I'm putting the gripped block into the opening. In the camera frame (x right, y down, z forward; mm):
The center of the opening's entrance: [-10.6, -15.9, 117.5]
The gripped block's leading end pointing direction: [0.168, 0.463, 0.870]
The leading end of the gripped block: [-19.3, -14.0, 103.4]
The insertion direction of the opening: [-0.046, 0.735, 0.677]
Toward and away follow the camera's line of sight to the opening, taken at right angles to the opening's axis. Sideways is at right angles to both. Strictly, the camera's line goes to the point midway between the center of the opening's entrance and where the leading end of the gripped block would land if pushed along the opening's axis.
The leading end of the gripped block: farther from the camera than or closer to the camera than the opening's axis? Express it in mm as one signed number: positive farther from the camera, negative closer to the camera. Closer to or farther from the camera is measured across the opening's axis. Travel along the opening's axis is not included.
-10
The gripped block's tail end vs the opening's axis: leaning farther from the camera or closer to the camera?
closer
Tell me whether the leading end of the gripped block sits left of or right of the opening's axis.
left
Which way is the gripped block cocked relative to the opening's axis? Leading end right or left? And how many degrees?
right, 15°
